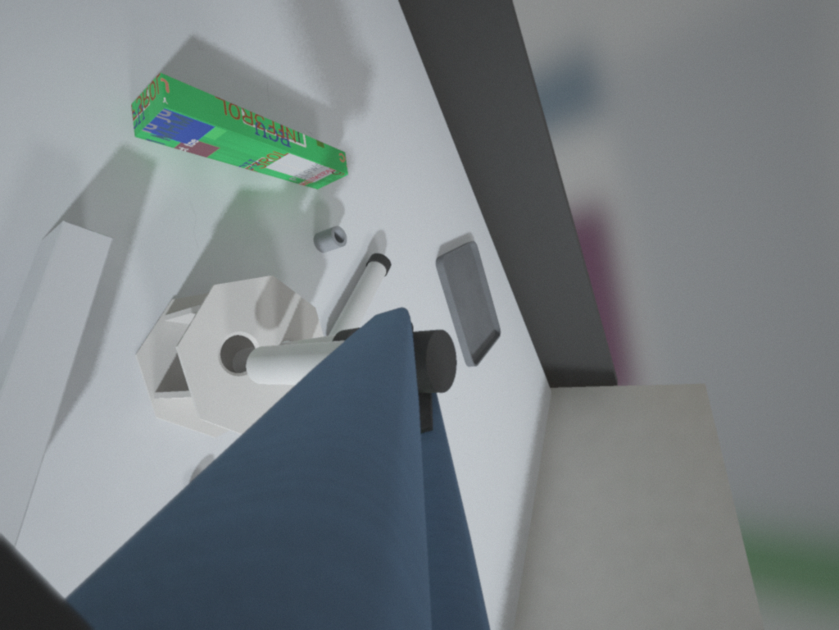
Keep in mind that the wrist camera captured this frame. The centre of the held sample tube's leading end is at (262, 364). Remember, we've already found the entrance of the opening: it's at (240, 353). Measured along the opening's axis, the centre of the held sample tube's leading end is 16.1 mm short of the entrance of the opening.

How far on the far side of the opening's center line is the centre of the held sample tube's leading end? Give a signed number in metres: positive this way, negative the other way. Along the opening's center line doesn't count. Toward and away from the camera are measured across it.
+0.0013
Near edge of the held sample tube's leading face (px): (246, 367)
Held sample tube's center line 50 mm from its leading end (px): (336, 363)

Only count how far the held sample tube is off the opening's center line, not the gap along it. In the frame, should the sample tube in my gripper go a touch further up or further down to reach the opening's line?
up

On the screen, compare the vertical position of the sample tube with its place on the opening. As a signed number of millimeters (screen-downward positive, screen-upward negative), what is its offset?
+6.9 mm

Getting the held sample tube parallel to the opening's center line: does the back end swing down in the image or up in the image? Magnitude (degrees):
Up, 3.0 degrees
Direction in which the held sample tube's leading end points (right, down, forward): [-0.84, 0.09, 0.53]

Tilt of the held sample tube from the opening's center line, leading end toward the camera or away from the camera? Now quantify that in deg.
Toward, 1.4 degrees
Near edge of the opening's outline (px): (221, 355)
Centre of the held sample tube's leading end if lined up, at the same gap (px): (258, 351)
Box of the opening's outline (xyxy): [221, 334, 257, 373]
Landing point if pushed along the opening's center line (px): (243, 366)
